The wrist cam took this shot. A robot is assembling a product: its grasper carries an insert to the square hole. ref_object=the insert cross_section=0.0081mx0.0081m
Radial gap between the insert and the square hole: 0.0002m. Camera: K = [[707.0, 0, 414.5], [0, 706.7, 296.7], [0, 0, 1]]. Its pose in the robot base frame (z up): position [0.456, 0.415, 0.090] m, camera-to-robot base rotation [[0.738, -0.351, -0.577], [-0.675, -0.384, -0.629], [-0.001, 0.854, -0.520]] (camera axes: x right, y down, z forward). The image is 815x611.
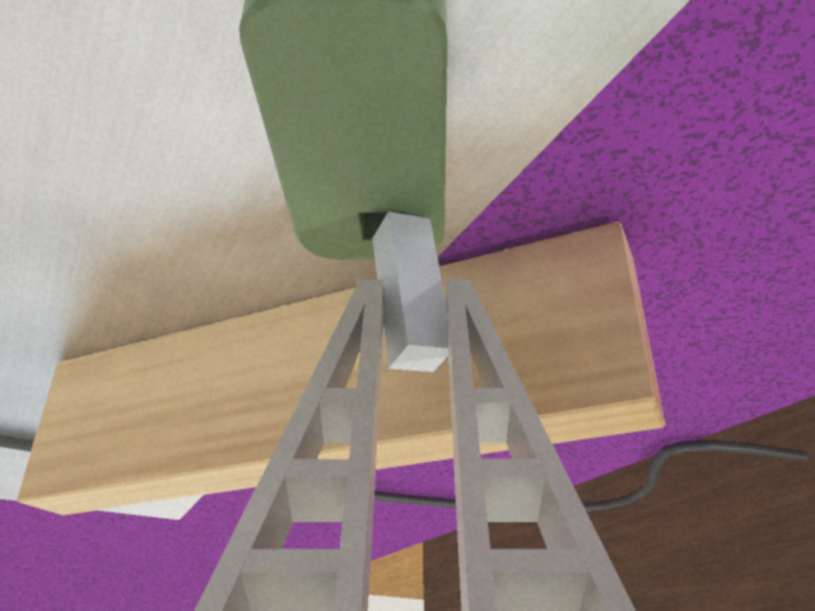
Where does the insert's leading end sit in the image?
(400, 228)

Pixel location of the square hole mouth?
(384, 227)

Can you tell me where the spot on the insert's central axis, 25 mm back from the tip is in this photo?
(419, 349)

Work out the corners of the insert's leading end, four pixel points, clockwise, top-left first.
(388, 211), (430, 218), (412, 245), (372, 239)

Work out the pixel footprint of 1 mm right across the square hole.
5.4

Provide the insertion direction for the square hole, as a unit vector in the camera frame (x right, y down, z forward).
[0.00, -0.85, 0.52]

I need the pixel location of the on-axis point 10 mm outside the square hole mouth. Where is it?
(382, 272)

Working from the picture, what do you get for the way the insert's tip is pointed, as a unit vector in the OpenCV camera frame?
[-0.13, -0.84, 0.52]

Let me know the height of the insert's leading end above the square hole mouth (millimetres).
1 mm

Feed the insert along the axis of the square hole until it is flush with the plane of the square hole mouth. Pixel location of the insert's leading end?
(401, 222)

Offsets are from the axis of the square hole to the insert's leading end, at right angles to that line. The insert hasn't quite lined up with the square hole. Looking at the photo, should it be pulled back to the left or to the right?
It should be pulled back to the left.

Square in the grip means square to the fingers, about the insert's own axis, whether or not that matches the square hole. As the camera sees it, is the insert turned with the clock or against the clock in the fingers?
with

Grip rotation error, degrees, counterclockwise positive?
-23°

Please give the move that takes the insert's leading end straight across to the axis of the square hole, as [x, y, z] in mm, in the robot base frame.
[-3.3, 1.1, 0.0]

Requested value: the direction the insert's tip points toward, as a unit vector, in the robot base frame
[-0.11, 0.08, -0.99]

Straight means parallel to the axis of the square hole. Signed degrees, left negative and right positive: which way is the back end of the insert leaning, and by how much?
+8°

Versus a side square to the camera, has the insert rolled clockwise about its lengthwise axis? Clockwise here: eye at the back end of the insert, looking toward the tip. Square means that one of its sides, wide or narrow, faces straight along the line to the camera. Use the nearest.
Yes

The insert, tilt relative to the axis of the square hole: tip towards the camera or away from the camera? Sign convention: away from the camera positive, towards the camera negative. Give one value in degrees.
+1

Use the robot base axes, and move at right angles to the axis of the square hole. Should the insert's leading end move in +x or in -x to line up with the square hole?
-x

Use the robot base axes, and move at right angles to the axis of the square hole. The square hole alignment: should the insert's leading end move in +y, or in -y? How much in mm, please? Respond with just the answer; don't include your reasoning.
+y, 1 mm

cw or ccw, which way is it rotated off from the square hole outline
cw

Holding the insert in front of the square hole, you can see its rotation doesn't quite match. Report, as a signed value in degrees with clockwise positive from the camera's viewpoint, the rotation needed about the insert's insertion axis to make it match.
-25 degrees

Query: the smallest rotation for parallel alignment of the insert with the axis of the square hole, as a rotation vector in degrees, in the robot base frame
[-5, -6, 0]

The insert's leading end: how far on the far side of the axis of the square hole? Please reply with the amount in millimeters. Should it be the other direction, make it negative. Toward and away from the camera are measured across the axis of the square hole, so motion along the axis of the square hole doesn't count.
-2

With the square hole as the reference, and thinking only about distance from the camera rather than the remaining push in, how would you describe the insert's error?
Closer to the camera than the target

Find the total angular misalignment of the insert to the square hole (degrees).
8 degrees
